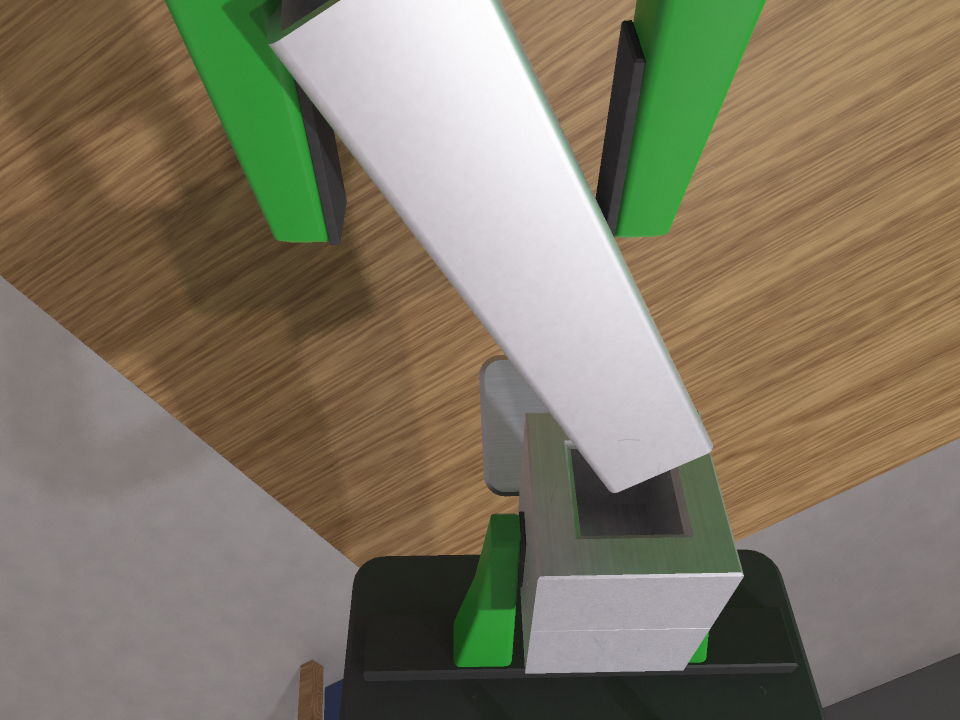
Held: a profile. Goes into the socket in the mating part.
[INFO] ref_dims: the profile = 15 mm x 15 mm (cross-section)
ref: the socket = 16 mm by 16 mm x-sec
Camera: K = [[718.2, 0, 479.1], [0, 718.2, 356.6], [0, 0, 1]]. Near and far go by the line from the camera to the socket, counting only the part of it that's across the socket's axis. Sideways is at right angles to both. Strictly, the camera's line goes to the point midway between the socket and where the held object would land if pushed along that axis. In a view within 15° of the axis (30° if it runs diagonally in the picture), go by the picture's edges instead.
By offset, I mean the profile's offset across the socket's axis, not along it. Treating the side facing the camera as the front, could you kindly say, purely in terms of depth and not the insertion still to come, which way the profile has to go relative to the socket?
Toward the back

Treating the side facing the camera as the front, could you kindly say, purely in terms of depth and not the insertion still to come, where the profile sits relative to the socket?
In front of it

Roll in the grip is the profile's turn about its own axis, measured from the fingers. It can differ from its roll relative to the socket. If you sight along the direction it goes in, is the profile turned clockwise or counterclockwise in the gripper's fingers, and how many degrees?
Counterclockwise, 10.6 degrees

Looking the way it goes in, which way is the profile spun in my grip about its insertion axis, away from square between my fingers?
Counterclockwise

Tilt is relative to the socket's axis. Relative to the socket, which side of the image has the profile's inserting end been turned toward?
Right

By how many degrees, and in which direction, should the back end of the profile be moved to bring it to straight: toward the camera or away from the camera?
12.3°, away from the camera

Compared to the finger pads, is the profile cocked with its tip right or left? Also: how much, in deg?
26.6° right

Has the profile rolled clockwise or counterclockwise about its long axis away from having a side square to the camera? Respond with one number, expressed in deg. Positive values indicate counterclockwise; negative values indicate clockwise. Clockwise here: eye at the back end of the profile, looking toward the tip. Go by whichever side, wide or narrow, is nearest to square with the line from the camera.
-6.4

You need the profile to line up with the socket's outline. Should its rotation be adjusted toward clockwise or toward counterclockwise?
It should be adjusted toward clockwise.

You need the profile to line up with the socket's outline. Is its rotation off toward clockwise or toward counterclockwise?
It's off toward counterclockwise.

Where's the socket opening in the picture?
(625, 486)

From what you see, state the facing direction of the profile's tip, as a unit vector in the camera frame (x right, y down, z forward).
[0.45, 0.56, 0.70]

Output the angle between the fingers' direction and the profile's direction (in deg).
26.6

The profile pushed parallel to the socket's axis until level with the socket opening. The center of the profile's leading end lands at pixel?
(623, 497)

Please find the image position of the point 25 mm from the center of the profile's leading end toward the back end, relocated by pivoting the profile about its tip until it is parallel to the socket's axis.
(679, 301)
